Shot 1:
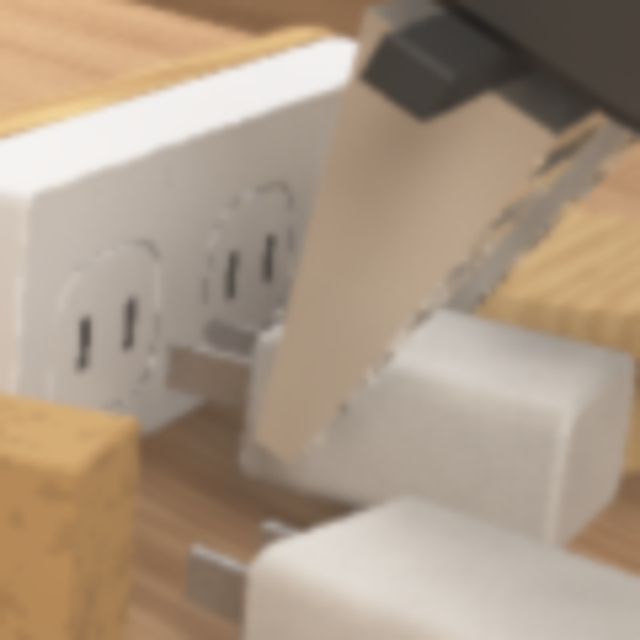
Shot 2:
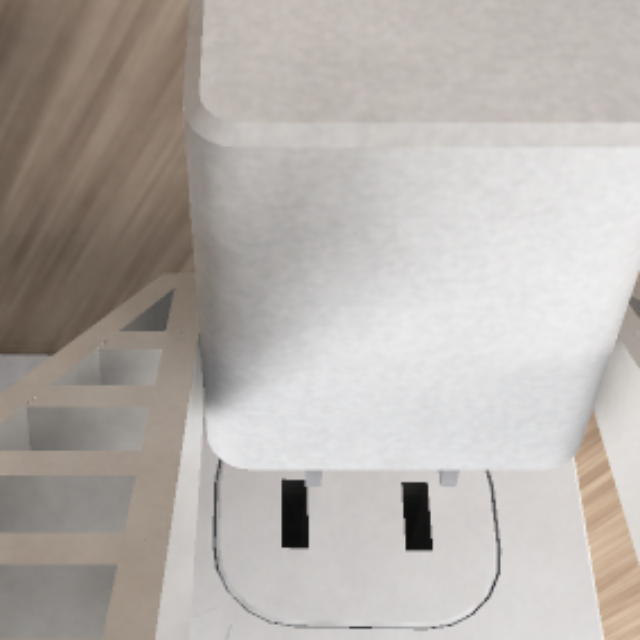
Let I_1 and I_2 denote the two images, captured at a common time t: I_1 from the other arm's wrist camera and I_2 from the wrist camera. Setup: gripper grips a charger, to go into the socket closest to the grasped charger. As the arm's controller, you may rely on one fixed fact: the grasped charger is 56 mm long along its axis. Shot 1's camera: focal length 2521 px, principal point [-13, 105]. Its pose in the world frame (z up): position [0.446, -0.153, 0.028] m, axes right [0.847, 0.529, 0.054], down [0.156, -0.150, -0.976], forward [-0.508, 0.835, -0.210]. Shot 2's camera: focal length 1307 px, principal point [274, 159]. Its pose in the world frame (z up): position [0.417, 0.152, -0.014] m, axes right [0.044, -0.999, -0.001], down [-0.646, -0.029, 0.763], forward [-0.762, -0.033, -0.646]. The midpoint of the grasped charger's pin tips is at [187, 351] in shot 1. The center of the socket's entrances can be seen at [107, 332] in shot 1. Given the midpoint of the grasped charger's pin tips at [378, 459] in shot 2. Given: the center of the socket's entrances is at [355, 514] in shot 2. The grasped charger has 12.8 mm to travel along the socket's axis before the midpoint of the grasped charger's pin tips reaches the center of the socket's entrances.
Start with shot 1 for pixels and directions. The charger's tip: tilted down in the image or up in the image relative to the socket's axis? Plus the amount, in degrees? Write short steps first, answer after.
Tip at [187, 351]
50 mm back along its center line: [551, 445]
If it were straight, that would be at [547, 435]
The difference has a component of 9.1 px down in the image
At about 8.1 px/mm, that's 9.1 / 8.1 = 1.1 mm
Its back end leans asin(1.1 / 50) = 1° that way, so its tip points up in the image
Answer: Up, 1 deg
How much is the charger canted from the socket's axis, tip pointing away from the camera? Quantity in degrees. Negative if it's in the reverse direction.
-3
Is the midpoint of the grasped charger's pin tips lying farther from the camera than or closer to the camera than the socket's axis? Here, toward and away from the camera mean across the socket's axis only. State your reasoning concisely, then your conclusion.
Shot 1: tip at [187, 351], socket at [107, 332]
Shot 2: tip at [378, 459], socket at [355, 514]
Let g be the gap along the axis, d the offset away from shot 1's camera, and s the offset downward in shot 1
s ≈ 0.0 mm
In shot 1 it looks 11.0 mm out along the axis: 0.89 g + 0.45 d = 11.0
In shot 2 it looks 1.0 mm across the axis (right is positive): -0.99 d + 0.1 s = 1.0
Solving: g = 12.9 mm, d = -1.0 mm
Answer: Closer
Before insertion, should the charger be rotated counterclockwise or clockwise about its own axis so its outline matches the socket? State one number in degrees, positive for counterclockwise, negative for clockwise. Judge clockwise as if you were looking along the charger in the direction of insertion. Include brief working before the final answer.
Across its tip, its midline runs from [185, 374] to [190, 329]
Matched to the socket, that would run from [185, 374] to [190, 329]
So it's rolled about 0°
Answer: 0
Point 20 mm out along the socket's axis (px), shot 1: [239, 363]
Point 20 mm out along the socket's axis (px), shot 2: [376, 419]
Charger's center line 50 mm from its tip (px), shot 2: [422, 85]
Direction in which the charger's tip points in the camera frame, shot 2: [0.00, 0.68, 0.74]
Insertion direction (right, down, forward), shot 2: [-0.04, 0.65, 0.76]
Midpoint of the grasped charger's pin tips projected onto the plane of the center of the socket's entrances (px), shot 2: [365, 517]
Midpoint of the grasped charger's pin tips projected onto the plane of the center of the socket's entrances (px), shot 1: [104, 332]
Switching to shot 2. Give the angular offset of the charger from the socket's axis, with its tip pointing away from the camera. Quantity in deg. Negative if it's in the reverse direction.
-2
